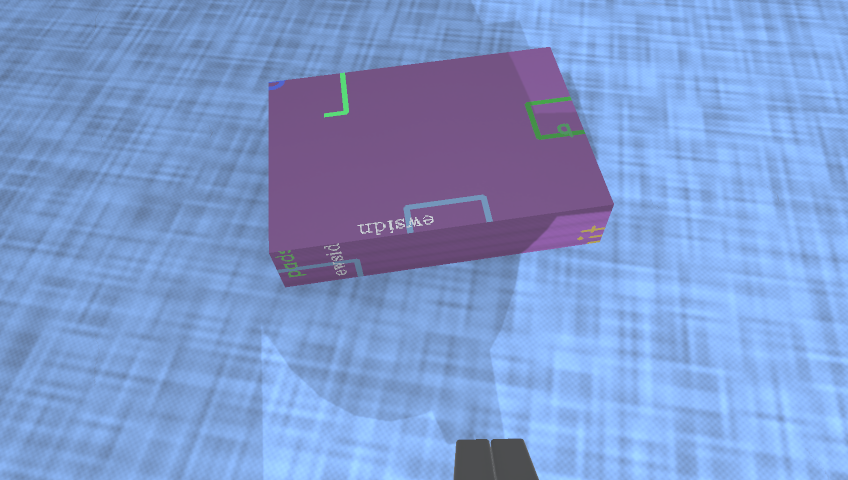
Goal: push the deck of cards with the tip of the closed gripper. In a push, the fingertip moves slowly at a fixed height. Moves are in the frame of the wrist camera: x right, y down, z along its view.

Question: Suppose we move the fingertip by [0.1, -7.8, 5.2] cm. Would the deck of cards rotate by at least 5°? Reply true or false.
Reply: true

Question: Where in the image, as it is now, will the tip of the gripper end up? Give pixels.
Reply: [473, 128]

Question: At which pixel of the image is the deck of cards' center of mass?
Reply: [426, 158]

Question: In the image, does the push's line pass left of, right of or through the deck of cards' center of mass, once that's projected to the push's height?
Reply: Right of it

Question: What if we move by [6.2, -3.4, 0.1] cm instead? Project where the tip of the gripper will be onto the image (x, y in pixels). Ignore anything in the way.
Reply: [796, 299]
